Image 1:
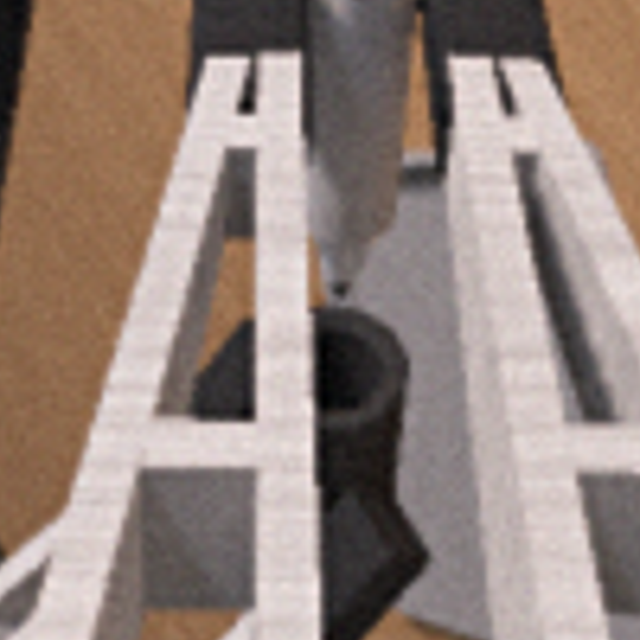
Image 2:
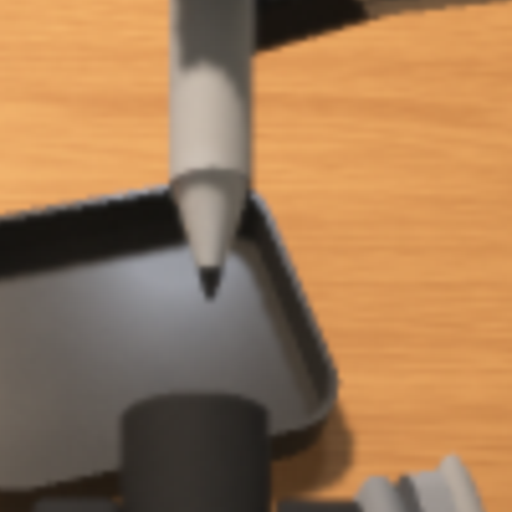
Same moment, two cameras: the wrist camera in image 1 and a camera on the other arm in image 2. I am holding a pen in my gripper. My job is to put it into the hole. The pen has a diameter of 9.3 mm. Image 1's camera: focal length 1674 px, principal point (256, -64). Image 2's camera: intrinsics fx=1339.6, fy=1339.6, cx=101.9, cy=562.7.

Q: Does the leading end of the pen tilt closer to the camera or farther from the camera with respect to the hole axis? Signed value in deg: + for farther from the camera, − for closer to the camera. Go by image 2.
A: +1
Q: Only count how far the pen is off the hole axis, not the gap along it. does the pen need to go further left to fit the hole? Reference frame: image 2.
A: yes
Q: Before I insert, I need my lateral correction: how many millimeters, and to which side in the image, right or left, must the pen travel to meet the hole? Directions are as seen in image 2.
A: 2 mm, left
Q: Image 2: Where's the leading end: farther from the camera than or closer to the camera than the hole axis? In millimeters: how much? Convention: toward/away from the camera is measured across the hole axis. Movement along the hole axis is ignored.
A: 1 mm closer
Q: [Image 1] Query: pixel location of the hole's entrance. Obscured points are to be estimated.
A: (332, 362)
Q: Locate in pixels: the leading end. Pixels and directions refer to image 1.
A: (340, 295)
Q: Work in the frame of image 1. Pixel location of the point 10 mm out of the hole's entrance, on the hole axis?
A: (336, 297)
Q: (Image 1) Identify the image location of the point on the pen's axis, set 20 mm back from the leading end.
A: (350, 151)
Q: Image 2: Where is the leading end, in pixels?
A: (210, 298)
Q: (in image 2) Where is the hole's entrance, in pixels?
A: (194, 415)
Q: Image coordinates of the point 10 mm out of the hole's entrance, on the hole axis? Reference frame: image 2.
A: (192, 325)
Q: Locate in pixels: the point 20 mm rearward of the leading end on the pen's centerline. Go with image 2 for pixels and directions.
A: (211, 127)
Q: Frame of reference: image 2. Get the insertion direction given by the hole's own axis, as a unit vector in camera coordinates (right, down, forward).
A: [0.00, 0.98, -0.22]
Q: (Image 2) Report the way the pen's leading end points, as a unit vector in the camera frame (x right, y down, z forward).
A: [-0.02, 0.98, -0.21]
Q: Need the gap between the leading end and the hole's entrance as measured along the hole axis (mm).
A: 13
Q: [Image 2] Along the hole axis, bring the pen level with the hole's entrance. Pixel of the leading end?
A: (212, 412)
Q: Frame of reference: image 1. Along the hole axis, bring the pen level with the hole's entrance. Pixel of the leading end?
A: (334, 378)
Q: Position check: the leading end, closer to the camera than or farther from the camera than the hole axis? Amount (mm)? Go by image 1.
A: 2 mm closer
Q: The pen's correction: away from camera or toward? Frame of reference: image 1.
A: Away from the camera.
